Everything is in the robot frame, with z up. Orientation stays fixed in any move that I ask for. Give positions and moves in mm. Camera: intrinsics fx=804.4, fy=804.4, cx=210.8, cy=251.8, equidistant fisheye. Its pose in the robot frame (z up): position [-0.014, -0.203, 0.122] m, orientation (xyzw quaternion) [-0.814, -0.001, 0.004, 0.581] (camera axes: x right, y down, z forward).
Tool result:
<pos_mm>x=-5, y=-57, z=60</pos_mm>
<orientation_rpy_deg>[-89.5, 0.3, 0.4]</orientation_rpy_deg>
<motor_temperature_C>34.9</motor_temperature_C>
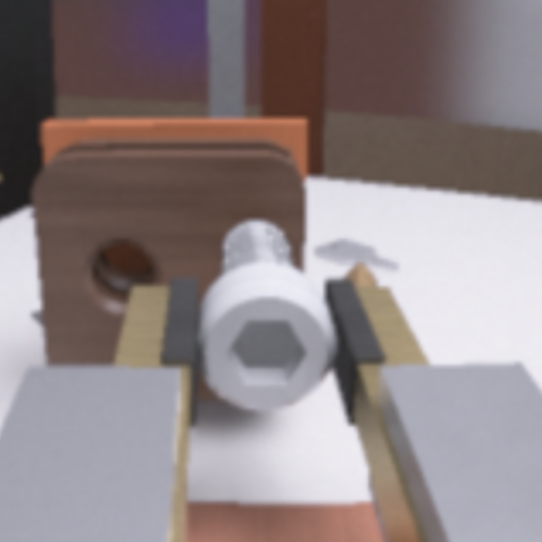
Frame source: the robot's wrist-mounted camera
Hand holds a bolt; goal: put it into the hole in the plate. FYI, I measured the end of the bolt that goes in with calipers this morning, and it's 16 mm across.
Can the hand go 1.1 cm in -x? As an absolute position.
x=-16, y=-57, z=60
